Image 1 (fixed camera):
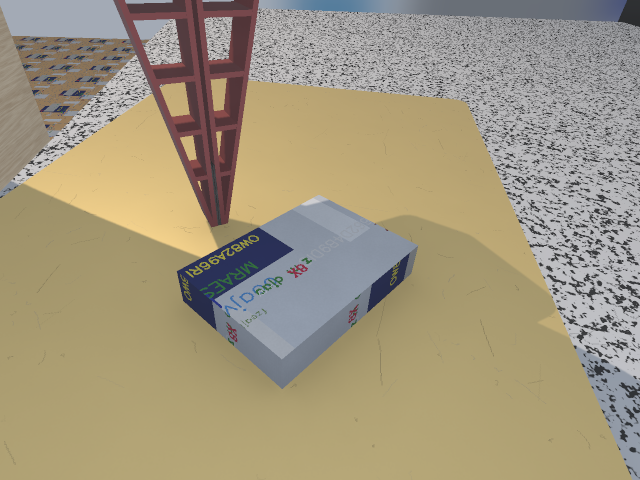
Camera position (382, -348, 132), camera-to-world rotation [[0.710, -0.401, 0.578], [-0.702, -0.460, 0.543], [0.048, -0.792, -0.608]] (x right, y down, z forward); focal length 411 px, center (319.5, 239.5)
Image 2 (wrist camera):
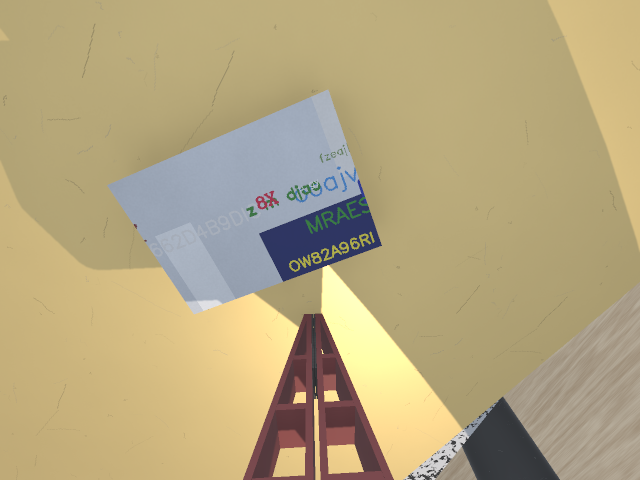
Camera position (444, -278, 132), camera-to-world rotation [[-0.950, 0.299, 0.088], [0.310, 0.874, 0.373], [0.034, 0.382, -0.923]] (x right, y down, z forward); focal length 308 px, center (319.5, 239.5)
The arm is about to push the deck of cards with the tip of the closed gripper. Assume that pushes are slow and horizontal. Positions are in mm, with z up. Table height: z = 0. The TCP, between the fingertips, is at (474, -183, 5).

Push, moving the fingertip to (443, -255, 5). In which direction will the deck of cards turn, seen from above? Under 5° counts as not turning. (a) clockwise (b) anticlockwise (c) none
b

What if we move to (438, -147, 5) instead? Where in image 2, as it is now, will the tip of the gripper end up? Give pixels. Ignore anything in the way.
(398, 359)

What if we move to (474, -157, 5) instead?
(329, 365)
